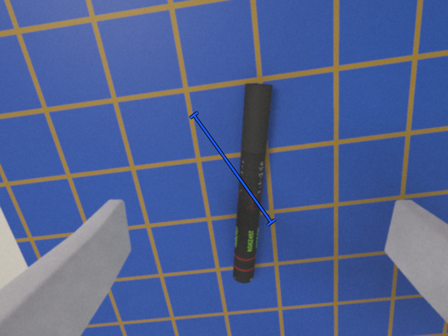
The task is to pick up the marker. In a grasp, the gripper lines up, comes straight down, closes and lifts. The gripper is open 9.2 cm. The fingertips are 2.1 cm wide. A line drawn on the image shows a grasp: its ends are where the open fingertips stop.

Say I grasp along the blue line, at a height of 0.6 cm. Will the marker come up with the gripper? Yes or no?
Yes
